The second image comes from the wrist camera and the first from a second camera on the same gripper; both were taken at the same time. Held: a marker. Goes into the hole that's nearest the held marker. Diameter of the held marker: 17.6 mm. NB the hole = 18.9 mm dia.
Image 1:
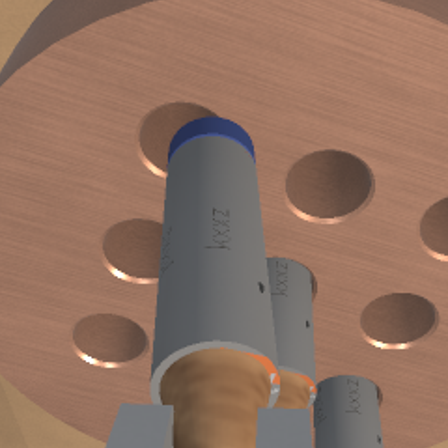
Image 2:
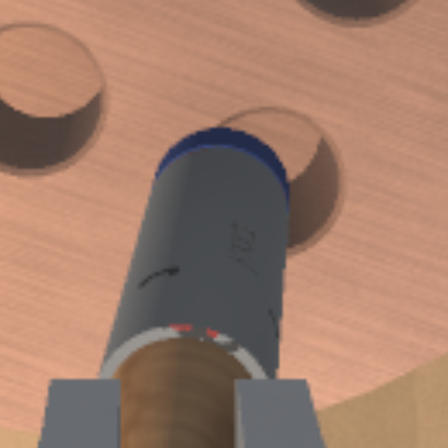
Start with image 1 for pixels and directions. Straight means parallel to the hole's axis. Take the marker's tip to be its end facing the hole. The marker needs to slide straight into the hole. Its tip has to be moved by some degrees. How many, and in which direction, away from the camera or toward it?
6 degrees, toward the camera.

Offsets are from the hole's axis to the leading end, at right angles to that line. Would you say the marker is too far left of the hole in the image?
No

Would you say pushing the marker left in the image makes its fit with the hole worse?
No

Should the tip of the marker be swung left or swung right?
It should be swung right.

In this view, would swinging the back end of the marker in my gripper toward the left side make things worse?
No
